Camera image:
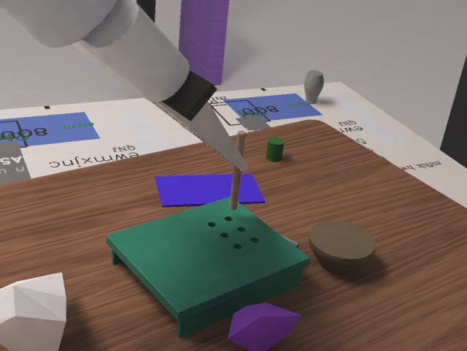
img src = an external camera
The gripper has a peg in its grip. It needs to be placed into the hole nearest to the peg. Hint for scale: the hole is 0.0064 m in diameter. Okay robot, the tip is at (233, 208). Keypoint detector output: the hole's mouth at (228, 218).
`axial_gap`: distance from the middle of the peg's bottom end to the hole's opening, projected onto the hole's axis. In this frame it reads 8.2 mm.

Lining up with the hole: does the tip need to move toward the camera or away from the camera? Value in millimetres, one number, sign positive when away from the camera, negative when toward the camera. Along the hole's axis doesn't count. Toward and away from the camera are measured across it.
-1.9
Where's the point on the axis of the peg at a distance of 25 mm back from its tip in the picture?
(236, 179)
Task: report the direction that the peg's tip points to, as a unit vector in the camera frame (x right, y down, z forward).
[-0.10, 0.86, 0.49]
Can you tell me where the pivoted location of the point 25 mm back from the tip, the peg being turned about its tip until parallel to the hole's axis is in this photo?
(236, 179)
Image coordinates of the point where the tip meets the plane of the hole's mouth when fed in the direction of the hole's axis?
(231, 217)
